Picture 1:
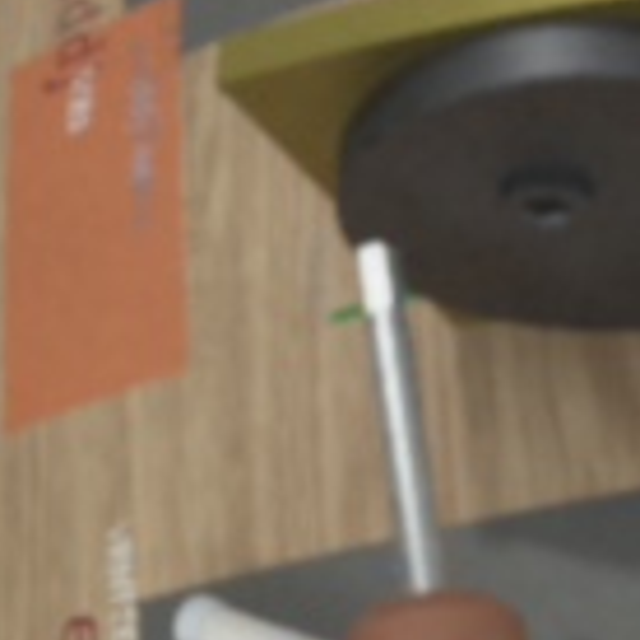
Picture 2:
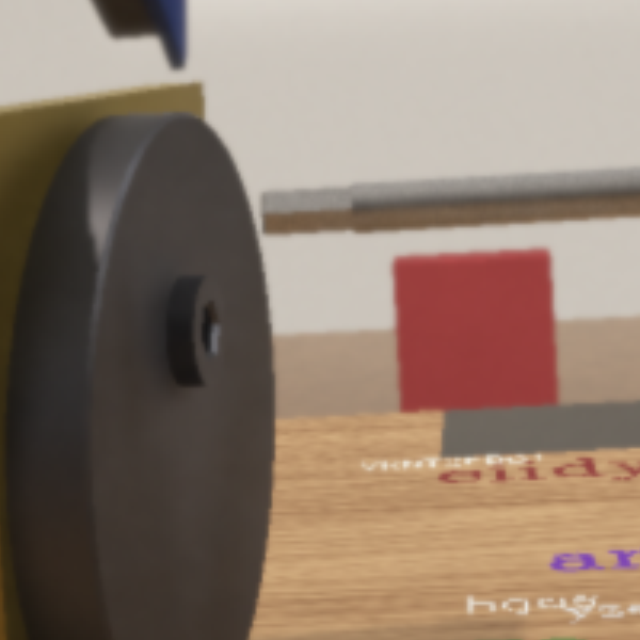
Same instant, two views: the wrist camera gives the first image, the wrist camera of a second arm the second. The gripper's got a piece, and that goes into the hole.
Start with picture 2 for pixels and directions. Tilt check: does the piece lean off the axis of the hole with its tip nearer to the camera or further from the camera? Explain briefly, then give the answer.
If it were straight, the piece would be seen about 75° from end-on
It's seen about 85° from end-on
Its back end leans 85 - 75 = 10° further from the camera, so its tip points nearer to the camera
Answer: Nearer
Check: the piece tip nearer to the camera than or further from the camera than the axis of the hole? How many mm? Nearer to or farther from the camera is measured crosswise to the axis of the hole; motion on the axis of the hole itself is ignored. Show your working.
Picture 2: tip at (263, 213), hole at (210, 330)
Picture 1: tip at (376, 253), hole at (546, 210)
Let g be the gap along the axis, d the offset away from picture 2's camera, and s the offset downward in picture 2
s ≈ -13.4 mm
In picture 2 it looks 5.9 mm out along the axis: 0.96 g + 0.28 d + 0.01 s = 5.9
In picture 1 it looks -22.1 mm across the axis (right is positive): 0.99 d + 0.14 s = -22.1
Solving: g = 12.2 mm, d = -20.4 mm
Answer: Nearer, 20.4 mm
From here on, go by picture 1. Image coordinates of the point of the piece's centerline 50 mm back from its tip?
(428, 609)
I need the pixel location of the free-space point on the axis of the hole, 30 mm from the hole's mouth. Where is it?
(548, 403)
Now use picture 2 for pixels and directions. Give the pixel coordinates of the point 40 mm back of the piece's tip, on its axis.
(619, 192)
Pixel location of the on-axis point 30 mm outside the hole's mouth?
(449, 323)
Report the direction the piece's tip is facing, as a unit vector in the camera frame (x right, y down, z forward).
[-1.00, 0.06, -0.04]
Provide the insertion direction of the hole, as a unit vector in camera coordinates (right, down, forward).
[-0.99, 0.04, 0.12]
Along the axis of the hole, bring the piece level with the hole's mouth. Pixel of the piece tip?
(156, 217)
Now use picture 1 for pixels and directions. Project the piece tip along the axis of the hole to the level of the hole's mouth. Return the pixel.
(378, 175)
